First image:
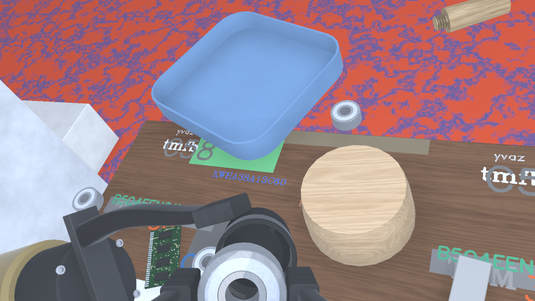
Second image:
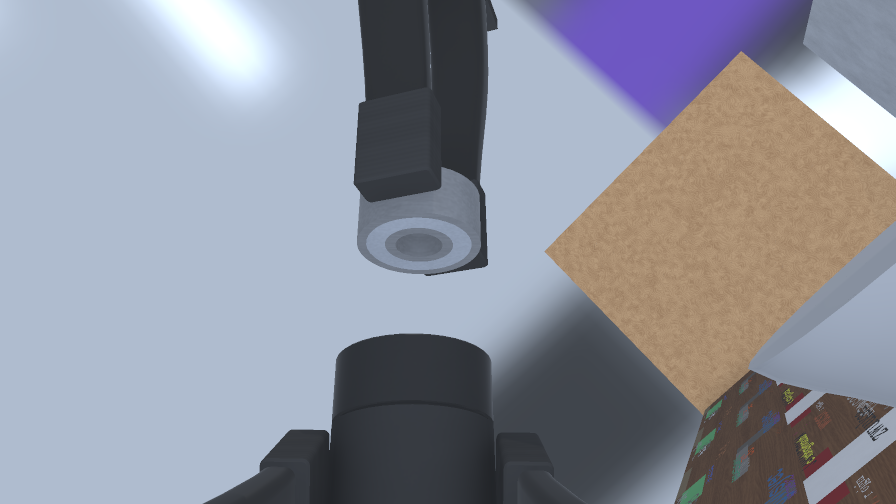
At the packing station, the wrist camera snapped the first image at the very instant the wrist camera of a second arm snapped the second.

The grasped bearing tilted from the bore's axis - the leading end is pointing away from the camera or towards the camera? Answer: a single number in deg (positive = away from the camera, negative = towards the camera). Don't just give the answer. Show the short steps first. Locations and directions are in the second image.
Leading end at (418, 245)
10 mm back along its center line: (419, 210)
If it were straight, that would be at (419, 210)
The difference has a component of 0.1 px away from the camera
At about 2.18 px/mm, that's 0.1 / 2.18 = 0.0 mm
Its back end leans asin(0.0 / 10) = 0° that way
Final answer: 0

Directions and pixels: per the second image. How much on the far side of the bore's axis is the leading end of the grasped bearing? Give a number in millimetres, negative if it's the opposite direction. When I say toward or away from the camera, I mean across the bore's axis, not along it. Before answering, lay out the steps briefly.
The second image: leading end at (418, 245), bore at (413, 362)
The first image: leading end at (243, 283), bore at (255, 259)
Let g be the gap along the axis, d the offset away from the second image's camera, and s the offset to the right in the second image
s ≈ 0.8 mm
In the second image it looks 27.8 mm out along the axis: 0.94 g - 0.35 d = 27.8
In the first image it looks -3.7 mm across the axis (right is positive): 0.9 d + 0.43 s = -3.7
Solving: g = 27.9 mm, d = -4.5 mm
Final answer: -4.5

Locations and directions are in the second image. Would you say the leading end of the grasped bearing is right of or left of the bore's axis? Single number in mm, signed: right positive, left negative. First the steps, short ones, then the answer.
Leading end at (418, 245), bore at (413, 362)
Gap along the axis ≈ 28.0 mm
Pushed straight in, it lands at (417, 355)
Its miss has a component of 3.4 px right
Scale that way ≈ 4.49 px/mm
Offset = 3.4 / 4.49 = 0.8 mm
Final answer: +0.8
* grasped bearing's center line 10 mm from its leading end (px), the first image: (242, 292)
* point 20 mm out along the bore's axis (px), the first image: (255, 271)
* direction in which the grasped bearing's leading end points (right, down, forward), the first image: [-0.01, 0.02, 1.00]
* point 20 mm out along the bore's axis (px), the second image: (415, 283)
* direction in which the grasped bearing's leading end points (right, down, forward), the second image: [0.00, 0.87, -0.49]
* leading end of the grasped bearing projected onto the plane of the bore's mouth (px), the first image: (246, 265)

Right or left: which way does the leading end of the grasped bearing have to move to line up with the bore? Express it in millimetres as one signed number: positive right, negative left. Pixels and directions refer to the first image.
+3.9

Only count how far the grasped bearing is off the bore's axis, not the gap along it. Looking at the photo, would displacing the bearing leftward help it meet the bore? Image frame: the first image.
No
